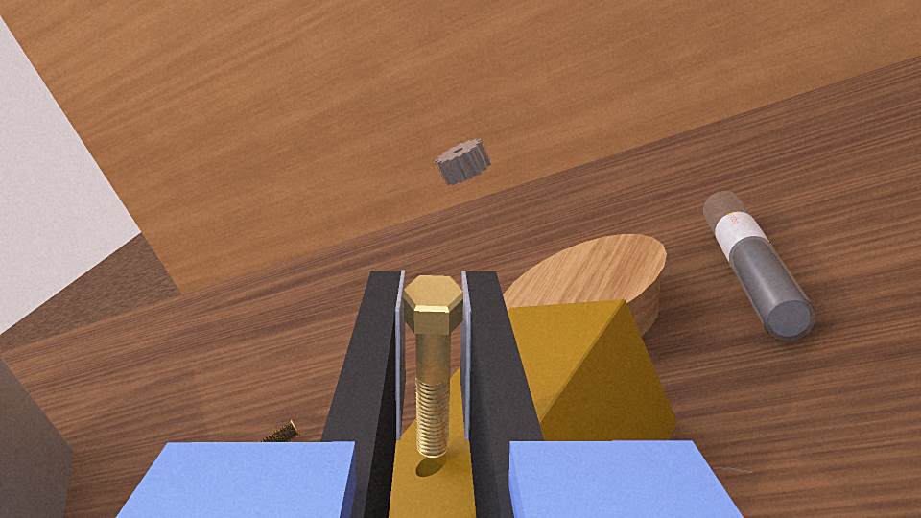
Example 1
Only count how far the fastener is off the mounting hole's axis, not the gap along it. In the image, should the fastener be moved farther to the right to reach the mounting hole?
No

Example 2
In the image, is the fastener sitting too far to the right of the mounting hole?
Yes

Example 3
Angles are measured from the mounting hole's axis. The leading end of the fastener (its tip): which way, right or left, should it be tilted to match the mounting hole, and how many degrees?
Right, 20°

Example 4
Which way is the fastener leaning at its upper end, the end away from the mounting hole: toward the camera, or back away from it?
Toward the camera

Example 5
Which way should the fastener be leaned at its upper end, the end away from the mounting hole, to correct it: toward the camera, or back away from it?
Back away from it

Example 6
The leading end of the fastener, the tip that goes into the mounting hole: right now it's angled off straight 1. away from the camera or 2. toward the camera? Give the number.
1

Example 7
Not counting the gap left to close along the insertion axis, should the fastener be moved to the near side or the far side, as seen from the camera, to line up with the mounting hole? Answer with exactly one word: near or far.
near
